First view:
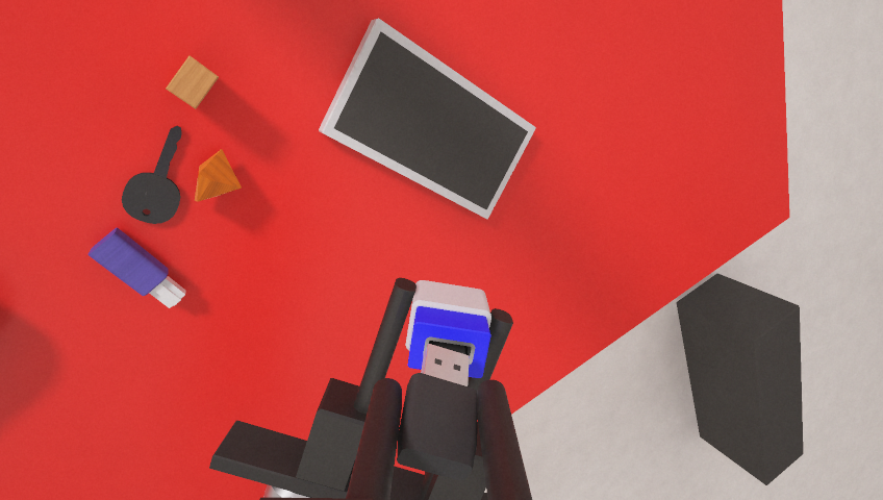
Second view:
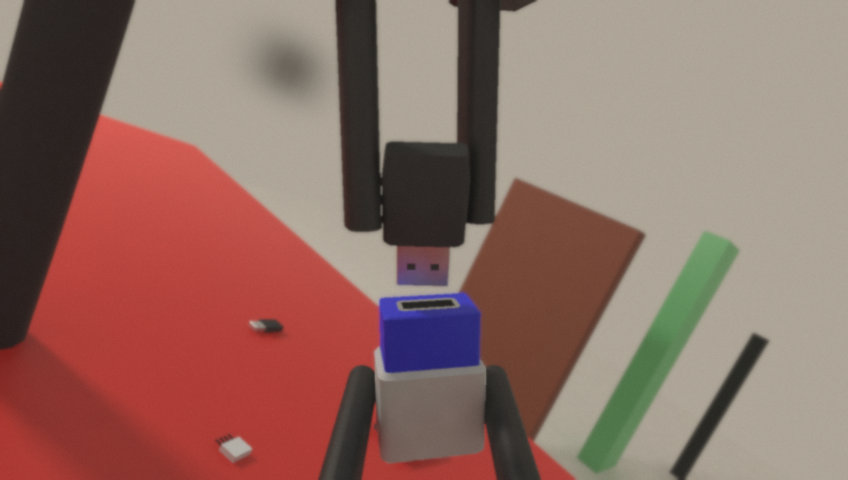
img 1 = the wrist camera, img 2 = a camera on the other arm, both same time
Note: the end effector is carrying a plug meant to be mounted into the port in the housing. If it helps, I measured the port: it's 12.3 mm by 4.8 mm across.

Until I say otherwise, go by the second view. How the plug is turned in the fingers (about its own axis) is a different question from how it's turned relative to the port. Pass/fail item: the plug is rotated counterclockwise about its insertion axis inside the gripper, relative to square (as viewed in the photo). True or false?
False

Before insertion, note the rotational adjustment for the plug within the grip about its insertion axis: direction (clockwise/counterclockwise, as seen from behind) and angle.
Counterclockwise, 18°

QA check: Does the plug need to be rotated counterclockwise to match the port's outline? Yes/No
Yes

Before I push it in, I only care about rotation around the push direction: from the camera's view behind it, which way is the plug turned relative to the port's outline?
Clockwise

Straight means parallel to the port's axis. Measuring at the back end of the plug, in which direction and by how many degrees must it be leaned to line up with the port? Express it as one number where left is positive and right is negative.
+2°

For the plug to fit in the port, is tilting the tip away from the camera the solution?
No

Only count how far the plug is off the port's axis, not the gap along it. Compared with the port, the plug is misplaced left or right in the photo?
Left

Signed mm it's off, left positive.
1.3 mm

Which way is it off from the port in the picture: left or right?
Left

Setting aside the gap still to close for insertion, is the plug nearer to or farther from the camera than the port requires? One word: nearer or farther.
farther

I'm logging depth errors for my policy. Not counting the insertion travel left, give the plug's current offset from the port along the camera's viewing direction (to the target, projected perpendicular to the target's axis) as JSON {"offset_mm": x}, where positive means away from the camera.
{"offset_mm": 1.3}

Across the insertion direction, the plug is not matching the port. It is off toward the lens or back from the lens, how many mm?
Back from the lens, 1.3 mm.
